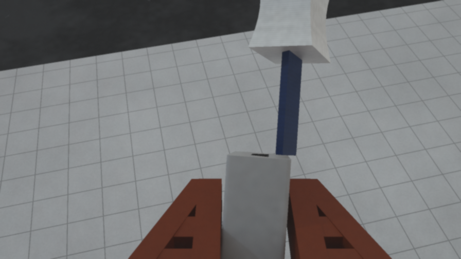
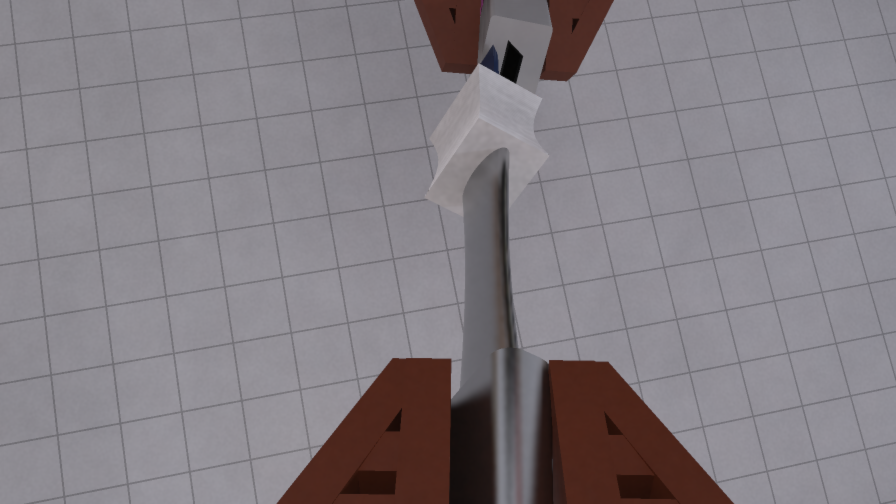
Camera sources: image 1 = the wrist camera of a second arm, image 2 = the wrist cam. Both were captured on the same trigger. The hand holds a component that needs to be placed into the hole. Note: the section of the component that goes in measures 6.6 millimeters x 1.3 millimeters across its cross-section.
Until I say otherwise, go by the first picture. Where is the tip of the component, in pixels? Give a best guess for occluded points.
[285, 155]

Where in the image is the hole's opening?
[260, 154]

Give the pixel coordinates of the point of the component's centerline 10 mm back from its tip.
[289, 83]

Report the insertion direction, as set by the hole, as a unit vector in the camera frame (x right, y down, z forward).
[-0.07, 1.00, -0.01]

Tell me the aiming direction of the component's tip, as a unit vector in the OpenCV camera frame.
[-0.07, 1.00, -0.04]

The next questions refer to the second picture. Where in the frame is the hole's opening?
[509, 73]

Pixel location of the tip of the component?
[484, 66]

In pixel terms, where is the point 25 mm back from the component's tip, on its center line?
[485, 169]

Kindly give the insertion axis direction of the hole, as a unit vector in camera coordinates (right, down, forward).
[0.02, -0.59, 0.81]

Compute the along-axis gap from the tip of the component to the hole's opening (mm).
0.2

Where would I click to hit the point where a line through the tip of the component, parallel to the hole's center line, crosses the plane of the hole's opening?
[484, 65]

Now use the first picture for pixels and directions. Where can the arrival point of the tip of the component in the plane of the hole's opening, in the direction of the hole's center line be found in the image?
[285, 156]

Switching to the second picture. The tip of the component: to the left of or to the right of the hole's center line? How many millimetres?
3.2 mm left

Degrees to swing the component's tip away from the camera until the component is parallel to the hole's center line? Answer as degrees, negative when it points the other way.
1.7

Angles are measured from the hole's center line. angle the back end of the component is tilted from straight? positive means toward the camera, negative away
-1.7°

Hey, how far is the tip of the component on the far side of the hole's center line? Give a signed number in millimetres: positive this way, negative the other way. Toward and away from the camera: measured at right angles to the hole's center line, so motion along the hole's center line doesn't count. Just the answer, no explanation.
-1.3

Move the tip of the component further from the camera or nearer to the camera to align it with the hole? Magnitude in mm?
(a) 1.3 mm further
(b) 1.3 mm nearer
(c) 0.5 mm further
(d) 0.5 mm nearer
a

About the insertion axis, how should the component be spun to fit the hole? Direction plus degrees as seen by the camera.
CCW 19.2°

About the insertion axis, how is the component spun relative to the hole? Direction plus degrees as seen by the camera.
CW 19.2°

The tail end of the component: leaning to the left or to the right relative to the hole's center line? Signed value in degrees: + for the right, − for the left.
-0.4
